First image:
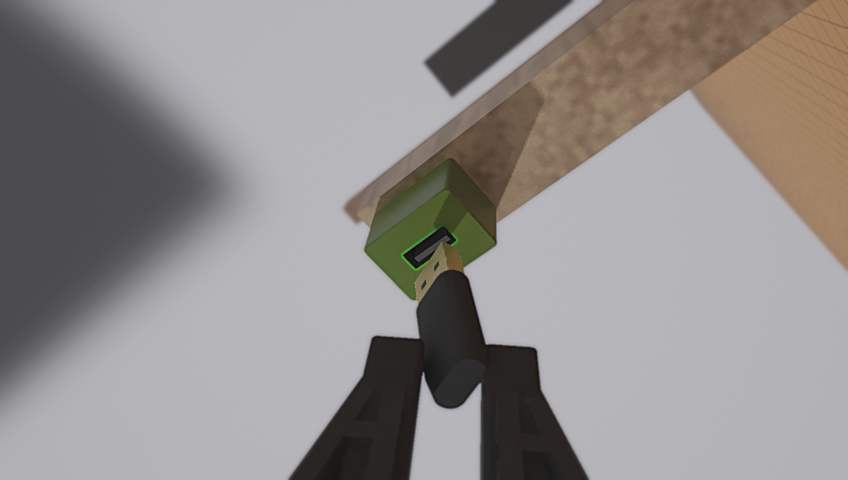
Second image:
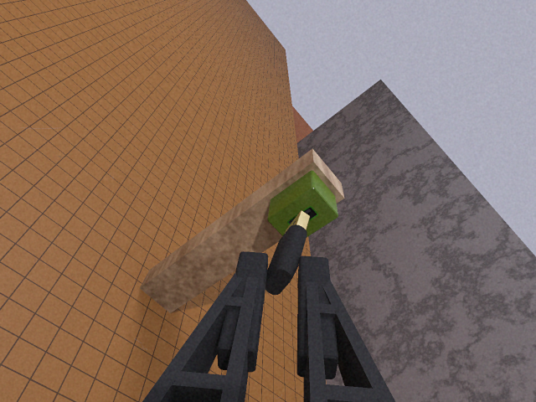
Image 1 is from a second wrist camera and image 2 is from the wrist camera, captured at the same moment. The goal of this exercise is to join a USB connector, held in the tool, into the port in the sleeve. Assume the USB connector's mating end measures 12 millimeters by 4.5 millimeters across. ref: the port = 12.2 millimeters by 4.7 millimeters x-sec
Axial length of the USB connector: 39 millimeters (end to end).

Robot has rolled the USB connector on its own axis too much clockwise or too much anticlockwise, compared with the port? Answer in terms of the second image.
anticlockwise
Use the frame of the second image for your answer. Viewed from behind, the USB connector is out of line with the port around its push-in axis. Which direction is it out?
Counterclockwise
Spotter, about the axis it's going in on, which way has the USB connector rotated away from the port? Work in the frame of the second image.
Counterclockwise
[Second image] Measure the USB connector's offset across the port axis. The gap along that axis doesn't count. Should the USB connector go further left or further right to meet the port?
right
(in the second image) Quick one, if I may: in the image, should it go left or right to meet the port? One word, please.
right
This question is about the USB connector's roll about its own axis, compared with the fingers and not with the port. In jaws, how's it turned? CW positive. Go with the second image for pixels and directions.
+29°
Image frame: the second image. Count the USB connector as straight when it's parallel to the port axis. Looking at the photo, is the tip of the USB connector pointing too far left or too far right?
It's pointing too far right.
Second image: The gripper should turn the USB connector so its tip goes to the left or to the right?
So the tip goes to the left.
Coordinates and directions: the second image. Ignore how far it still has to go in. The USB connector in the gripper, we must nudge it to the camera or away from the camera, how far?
Away from the camera, 1 mm.
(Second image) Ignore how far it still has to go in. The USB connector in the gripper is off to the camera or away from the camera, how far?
To the camera, 1 mm.
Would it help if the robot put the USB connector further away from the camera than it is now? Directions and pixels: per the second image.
Yes
